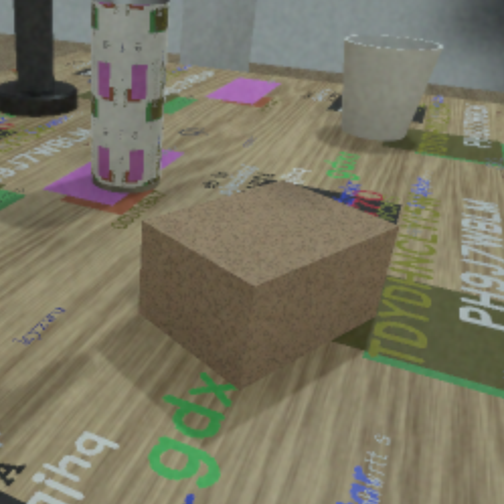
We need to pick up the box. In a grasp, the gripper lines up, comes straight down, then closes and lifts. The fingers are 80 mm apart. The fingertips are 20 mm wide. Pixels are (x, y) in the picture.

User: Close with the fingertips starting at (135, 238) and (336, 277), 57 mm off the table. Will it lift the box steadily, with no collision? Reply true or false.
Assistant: false
